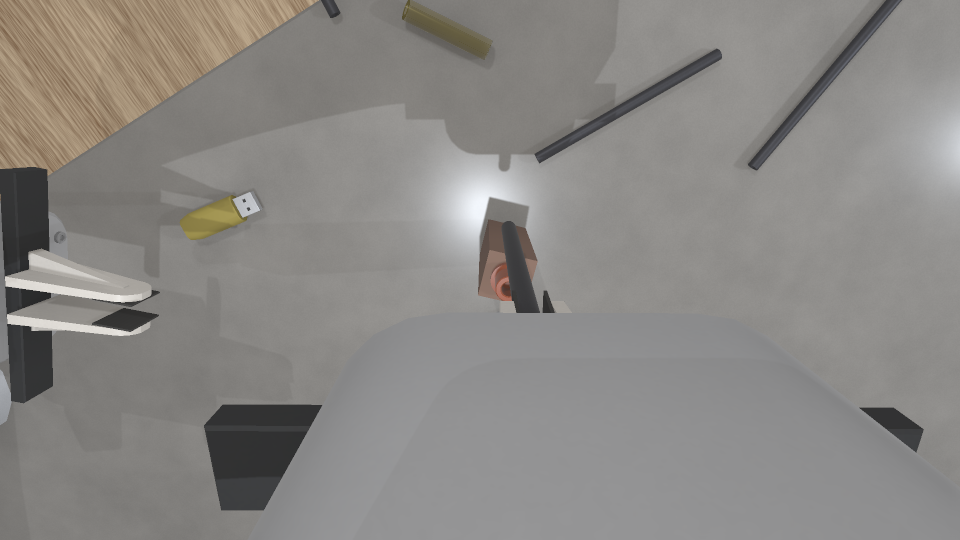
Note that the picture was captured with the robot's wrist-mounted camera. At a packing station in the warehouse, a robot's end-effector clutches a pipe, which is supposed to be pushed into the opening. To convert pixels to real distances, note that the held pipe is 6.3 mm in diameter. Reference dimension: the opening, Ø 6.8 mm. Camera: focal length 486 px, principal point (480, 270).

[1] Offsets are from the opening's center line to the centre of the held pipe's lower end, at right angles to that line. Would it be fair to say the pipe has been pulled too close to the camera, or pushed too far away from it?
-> pulled

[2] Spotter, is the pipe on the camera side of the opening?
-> Yes
